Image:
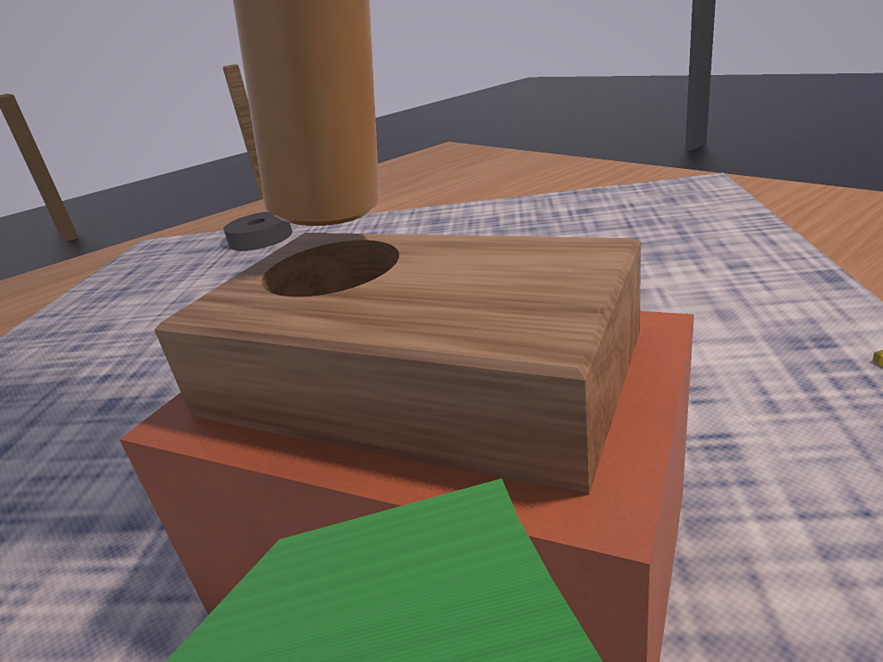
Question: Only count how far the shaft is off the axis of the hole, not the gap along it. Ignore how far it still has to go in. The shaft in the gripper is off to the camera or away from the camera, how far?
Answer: Away from the camera, 12.5 mm.
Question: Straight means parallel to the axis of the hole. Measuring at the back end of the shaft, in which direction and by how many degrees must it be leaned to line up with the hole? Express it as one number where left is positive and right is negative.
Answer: +8°
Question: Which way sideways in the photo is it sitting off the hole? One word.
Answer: right
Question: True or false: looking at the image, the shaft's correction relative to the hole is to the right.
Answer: False
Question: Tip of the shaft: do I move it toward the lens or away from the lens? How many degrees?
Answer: Toward the lens, 6°
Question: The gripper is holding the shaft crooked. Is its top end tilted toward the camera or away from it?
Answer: toward
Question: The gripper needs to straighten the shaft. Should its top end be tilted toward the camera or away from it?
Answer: away
